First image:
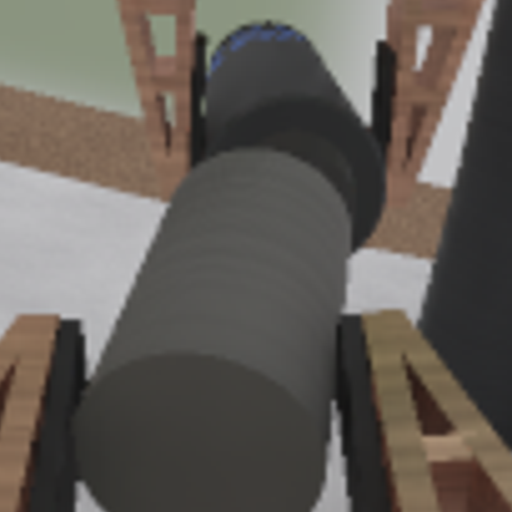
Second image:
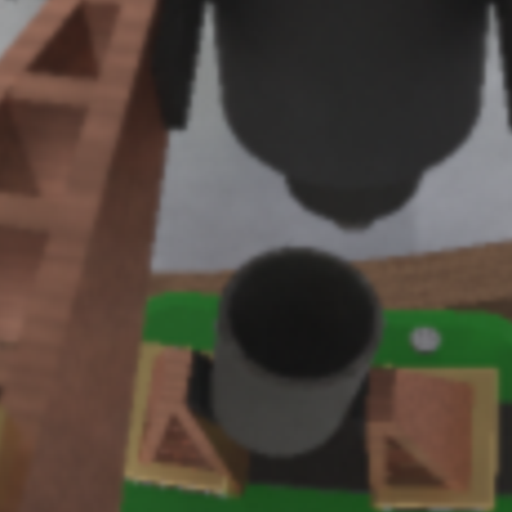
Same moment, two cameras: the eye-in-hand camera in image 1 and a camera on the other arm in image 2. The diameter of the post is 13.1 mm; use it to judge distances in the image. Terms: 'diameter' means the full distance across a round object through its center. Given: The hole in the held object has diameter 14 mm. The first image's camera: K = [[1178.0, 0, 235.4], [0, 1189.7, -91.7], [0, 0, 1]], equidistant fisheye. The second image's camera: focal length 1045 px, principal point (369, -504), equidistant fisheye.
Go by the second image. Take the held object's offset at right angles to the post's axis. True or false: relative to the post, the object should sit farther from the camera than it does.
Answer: True
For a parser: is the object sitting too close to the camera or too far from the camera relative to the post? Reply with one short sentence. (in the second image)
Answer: It is too close to the camera.
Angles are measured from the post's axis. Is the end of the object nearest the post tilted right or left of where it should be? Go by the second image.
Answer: right
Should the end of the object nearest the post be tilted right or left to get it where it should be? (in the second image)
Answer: left
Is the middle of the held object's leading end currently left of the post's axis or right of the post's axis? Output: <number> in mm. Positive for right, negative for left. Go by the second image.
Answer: -5.2
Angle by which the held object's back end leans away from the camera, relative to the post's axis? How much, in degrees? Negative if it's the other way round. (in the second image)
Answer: 12
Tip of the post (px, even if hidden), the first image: (304, 227)
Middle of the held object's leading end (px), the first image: (257, 234)
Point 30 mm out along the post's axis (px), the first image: (333, 337)
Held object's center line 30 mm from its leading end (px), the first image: (199, 449)
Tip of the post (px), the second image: (353, 215)
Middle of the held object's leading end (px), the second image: (301, 315)
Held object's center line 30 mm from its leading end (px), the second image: (278, 394)
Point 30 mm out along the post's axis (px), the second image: (356, 371)
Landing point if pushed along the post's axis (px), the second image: (295, 239)
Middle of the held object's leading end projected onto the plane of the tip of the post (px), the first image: (253, 196)
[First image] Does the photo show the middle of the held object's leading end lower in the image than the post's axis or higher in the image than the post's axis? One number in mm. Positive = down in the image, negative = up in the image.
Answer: -3.1
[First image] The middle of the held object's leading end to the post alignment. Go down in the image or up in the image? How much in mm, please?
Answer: Down, 3.1 mm
